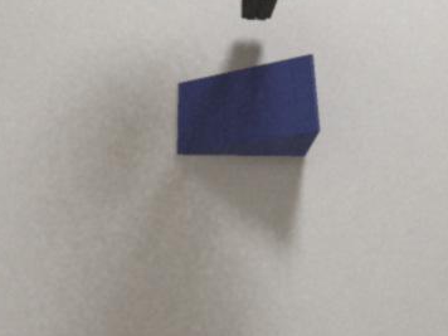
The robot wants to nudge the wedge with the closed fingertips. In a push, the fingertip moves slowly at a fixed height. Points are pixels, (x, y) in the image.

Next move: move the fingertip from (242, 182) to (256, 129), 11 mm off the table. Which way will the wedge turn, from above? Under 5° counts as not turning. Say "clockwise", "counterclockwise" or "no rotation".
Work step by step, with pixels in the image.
In the image, it goes mostly up.
The center of mass is at (260, 110).
The push's line passes through the center of mass.
Pushing up, through the center of mass, slides it with almost no turn.
Answer: no rotation
